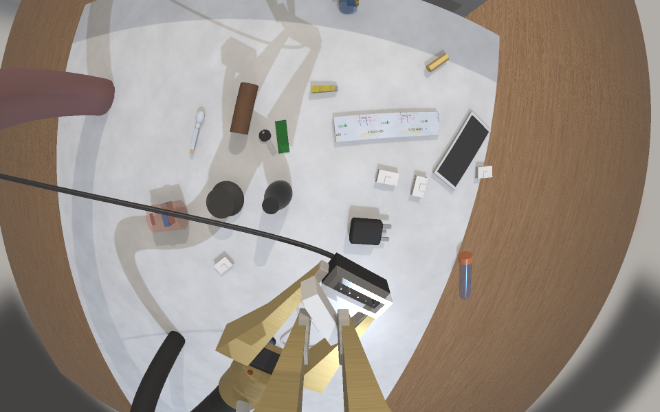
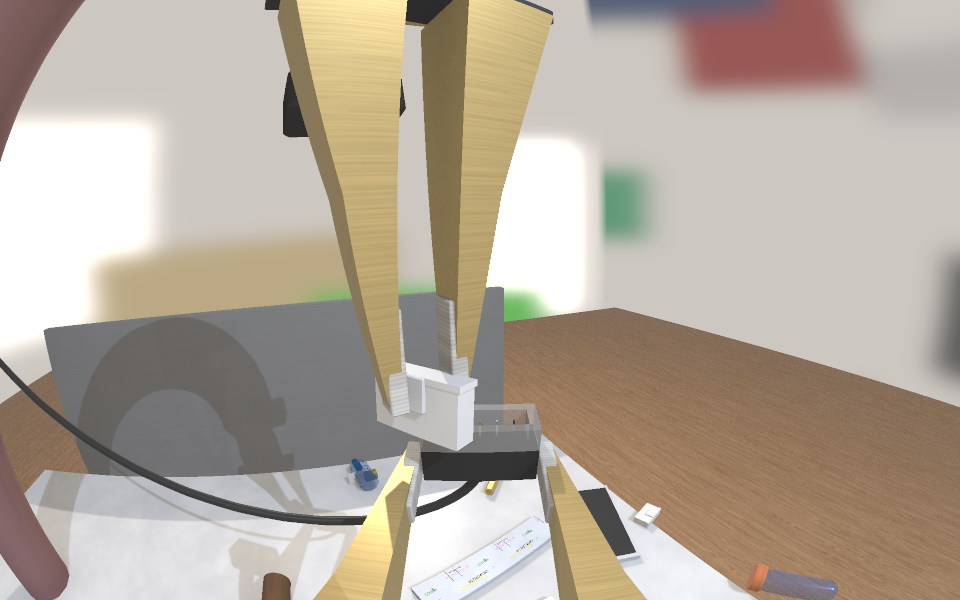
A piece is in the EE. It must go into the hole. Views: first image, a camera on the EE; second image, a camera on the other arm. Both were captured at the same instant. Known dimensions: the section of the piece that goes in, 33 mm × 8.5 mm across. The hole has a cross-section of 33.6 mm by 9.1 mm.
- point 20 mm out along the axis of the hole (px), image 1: x=361, y=323
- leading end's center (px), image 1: x=320, y=300
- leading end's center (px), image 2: x=422, y=431
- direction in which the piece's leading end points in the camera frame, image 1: [-0.13, -0.21, 0.97]
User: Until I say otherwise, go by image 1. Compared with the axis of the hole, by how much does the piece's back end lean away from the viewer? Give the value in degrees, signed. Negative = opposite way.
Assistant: -8
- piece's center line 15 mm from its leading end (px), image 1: x=323, y=315
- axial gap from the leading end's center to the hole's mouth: 2 mm
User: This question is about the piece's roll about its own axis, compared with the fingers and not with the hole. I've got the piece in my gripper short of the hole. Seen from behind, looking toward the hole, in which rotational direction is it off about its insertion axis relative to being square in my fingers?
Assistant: Counter-clockwise
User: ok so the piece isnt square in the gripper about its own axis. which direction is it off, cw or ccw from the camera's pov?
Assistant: ccw
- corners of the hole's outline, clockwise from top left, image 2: x=432, y=409, x=526, y=409, x=529, y=424, x=430, y=424
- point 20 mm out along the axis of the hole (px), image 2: x=479, y=367
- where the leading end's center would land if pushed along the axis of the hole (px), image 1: x=320, y=298
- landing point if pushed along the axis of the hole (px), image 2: x=422, y=436
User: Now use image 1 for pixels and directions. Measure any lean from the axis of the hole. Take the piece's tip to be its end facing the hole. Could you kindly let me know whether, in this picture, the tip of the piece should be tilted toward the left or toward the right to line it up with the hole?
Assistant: The tip should be tilted toward the right.
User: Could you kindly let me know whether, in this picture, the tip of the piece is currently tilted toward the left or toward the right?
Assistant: The tip is tilted toward the left.
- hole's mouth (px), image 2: x=479, y=417
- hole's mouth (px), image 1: x=358, y=299
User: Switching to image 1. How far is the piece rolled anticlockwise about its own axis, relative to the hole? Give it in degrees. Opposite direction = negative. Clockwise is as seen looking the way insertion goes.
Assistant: -32
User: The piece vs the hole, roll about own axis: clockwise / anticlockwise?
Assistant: clockwise
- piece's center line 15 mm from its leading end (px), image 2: x=421, y=388
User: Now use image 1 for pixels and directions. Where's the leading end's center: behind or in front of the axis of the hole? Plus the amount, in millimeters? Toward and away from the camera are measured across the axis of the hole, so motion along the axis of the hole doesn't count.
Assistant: 2 mm in front
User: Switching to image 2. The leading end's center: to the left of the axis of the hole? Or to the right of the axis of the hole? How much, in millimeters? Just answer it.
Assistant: 19 mm left
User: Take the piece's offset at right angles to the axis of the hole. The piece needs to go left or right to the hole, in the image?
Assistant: Right
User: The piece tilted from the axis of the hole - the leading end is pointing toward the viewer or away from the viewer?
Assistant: toward
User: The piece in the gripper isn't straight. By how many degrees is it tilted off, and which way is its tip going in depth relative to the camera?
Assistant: 12°, tip toward the camera
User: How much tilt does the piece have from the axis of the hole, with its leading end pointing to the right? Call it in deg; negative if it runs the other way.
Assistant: -3
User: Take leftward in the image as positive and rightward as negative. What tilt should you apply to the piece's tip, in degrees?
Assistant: -3°
